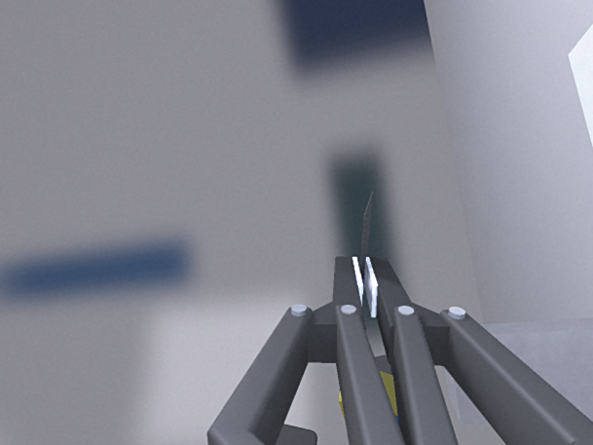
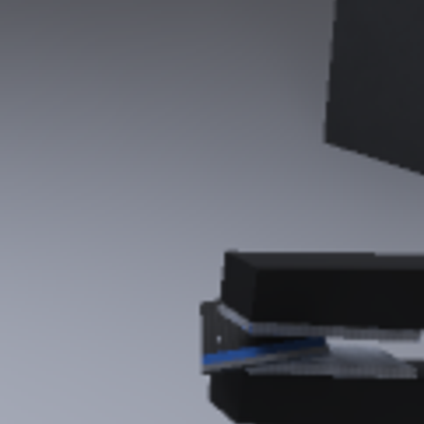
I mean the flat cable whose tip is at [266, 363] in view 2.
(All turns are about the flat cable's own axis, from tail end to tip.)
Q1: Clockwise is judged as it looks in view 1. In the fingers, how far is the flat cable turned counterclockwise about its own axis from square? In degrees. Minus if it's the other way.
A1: -16

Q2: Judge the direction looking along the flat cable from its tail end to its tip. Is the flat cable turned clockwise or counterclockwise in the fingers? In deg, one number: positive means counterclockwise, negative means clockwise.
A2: -16
